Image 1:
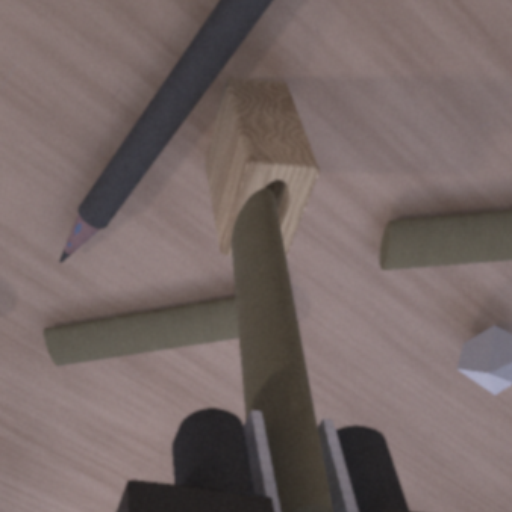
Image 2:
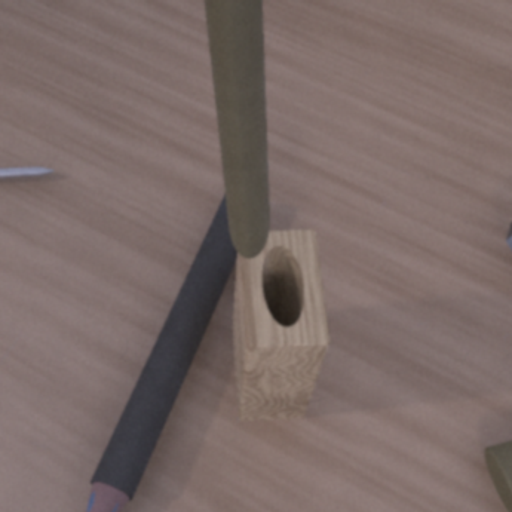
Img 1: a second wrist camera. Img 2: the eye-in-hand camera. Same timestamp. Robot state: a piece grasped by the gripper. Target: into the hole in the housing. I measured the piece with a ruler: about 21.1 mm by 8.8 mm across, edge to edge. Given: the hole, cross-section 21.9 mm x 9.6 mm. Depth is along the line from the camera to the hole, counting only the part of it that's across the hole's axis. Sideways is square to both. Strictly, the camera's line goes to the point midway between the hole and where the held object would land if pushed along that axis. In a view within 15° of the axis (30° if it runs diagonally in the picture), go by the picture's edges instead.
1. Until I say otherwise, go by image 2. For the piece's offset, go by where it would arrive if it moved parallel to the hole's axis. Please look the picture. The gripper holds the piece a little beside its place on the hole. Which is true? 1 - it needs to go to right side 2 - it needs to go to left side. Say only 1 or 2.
1
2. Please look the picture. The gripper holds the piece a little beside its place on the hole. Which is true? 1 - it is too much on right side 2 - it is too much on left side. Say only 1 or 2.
2
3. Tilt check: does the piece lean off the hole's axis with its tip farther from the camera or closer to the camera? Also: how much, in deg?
Closer, 4°
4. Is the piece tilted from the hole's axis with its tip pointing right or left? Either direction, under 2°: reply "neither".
Right
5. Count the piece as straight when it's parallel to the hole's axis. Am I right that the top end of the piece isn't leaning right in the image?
Yes
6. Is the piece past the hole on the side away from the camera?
Yes
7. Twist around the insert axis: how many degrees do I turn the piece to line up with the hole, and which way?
3°, counterclockwise
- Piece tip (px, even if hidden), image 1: (252, 224)
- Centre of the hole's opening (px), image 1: (267, 214)
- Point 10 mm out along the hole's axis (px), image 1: (273, 237)
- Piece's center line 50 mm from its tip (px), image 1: (271, 364)
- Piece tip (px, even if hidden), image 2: (249, 221)
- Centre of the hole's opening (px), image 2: (283, 285)
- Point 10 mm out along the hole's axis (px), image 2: (287, 260)
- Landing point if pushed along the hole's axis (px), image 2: (246, 260)
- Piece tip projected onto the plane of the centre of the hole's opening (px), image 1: (244, 189)
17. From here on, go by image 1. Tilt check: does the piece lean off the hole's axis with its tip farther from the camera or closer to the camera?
Farther
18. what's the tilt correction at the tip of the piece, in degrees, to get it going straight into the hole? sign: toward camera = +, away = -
+7°
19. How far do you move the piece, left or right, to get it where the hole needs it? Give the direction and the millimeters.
4.1 mm right
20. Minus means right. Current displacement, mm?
4.1 mm
